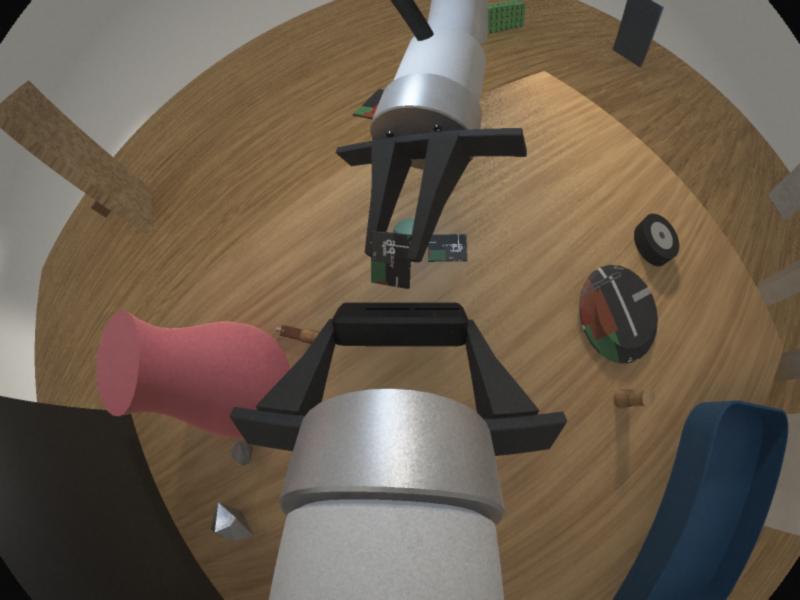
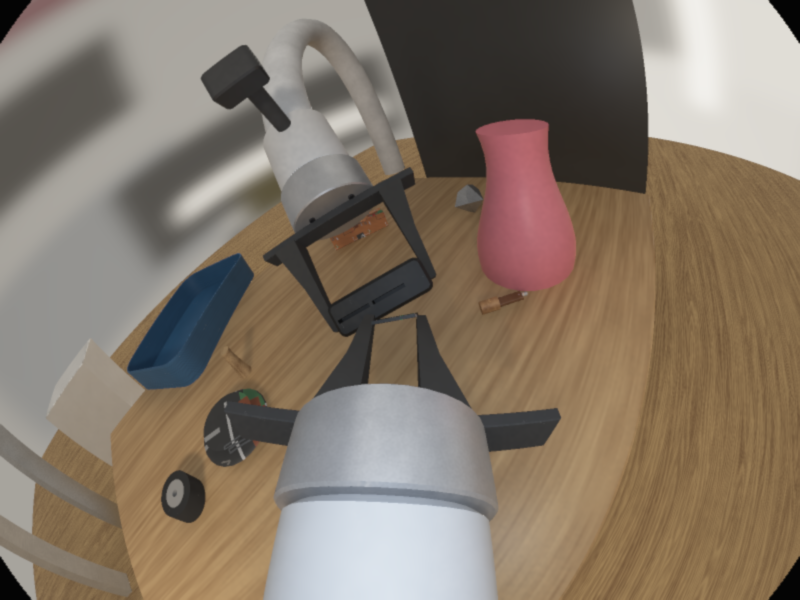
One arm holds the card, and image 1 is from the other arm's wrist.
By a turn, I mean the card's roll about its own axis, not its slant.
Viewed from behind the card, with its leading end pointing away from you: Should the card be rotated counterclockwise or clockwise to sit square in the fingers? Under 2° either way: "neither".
clockwise
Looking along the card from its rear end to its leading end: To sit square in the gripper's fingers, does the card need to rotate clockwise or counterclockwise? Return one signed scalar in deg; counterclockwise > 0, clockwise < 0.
-11
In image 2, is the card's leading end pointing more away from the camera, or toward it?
away
